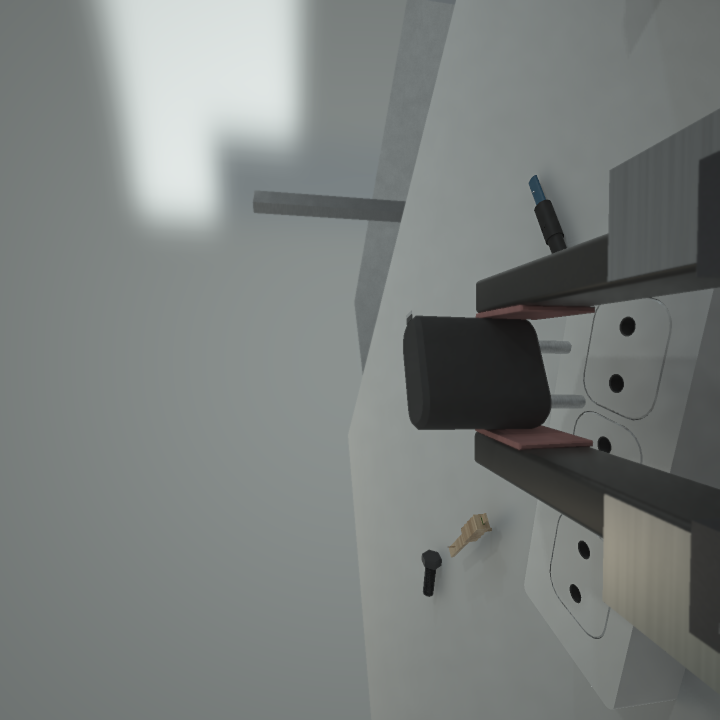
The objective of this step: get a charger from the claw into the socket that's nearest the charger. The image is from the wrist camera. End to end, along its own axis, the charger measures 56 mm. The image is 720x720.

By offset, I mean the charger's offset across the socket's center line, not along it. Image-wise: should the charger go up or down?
Up

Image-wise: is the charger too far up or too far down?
Too far down

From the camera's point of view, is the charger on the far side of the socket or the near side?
The far side

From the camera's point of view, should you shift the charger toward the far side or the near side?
The near side

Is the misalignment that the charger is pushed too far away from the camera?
Yes

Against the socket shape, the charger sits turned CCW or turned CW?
CCW

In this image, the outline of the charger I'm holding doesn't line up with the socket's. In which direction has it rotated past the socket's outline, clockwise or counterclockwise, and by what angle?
Counterclockwise, 35°.

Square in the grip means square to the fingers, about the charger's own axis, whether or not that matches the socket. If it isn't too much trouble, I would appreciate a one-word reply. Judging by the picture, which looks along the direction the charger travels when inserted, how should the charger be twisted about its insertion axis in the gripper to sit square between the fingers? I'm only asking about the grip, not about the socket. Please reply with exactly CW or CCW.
CW

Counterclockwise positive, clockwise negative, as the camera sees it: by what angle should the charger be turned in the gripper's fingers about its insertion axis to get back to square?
-23°

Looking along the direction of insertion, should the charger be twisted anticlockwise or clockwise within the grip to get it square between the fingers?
clockwise
